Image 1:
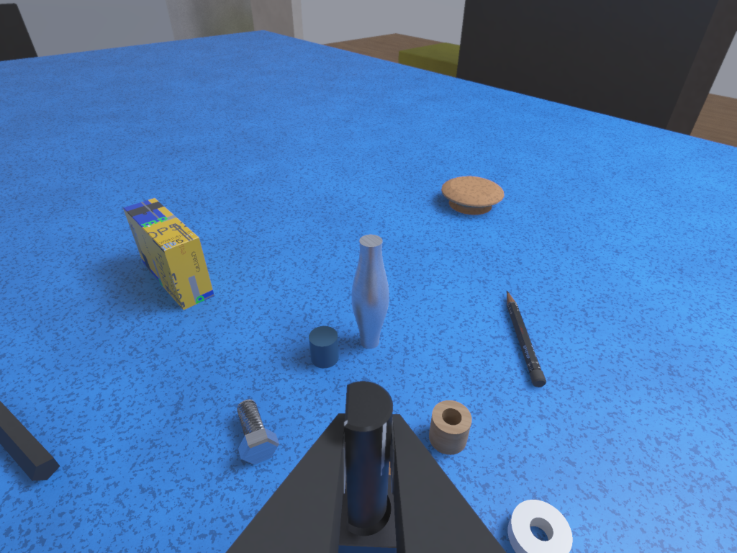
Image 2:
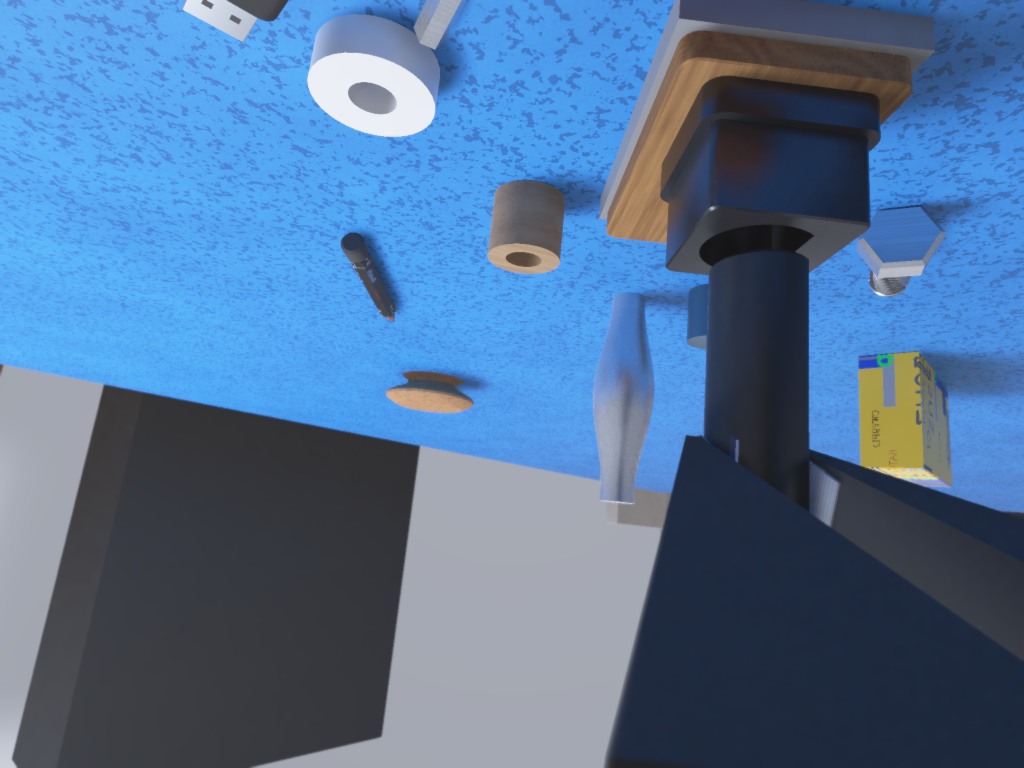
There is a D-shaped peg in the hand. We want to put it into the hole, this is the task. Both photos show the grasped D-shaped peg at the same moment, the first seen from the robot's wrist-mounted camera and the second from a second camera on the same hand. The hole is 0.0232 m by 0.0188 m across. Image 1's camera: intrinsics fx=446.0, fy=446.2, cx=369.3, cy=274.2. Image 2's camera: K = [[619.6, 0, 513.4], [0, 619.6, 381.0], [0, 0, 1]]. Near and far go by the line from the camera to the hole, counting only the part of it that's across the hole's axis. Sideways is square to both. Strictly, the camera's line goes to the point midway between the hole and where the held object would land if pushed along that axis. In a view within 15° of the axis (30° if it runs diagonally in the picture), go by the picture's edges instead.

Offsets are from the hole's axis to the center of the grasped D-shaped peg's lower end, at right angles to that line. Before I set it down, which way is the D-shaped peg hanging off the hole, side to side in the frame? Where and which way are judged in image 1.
Left

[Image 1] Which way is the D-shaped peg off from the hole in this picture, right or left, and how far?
Left, 0.6 mm

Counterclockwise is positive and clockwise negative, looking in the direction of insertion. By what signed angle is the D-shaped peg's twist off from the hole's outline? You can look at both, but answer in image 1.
+2°

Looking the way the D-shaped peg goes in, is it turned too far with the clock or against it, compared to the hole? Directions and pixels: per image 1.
Against it

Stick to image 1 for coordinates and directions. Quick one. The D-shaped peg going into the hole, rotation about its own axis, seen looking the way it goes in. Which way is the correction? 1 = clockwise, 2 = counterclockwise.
1
